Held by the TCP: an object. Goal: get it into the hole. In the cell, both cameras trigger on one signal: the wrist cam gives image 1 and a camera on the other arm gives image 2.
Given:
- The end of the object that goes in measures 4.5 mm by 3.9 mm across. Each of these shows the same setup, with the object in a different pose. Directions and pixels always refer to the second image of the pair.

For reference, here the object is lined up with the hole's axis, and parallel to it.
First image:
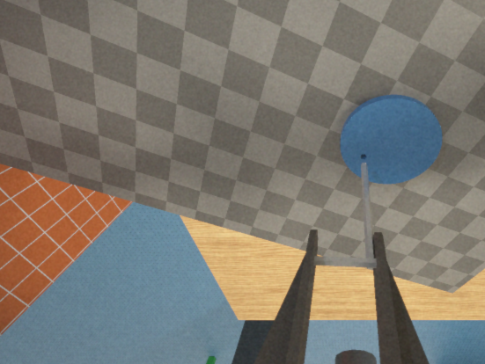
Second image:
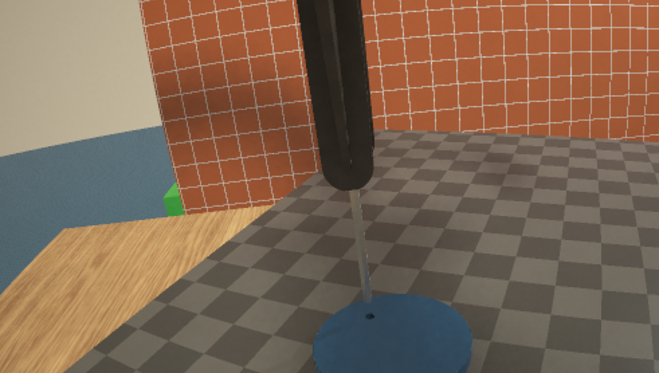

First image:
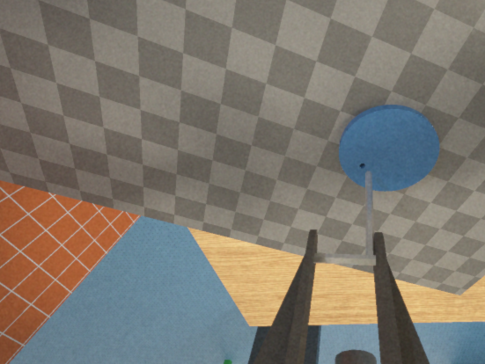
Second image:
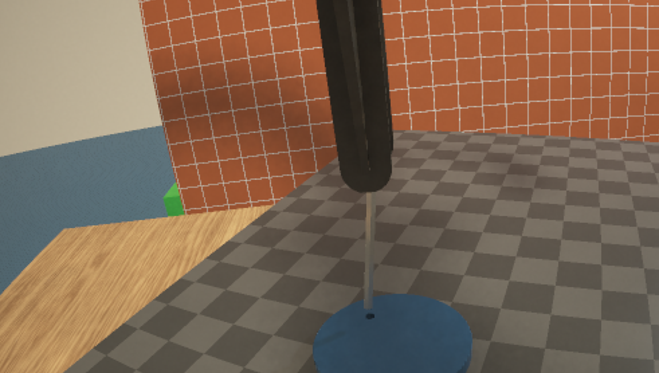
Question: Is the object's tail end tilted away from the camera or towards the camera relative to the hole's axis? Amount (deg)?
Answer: Away, 2 deg
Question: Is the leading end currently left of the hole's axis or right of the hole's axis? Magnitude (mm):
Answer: Left, 0.3 mm
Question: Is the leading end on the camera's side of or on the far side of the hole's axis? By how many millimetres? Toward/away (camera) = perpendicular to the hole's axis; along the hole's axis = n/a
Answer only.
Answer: Camera's side, 4.1 mm
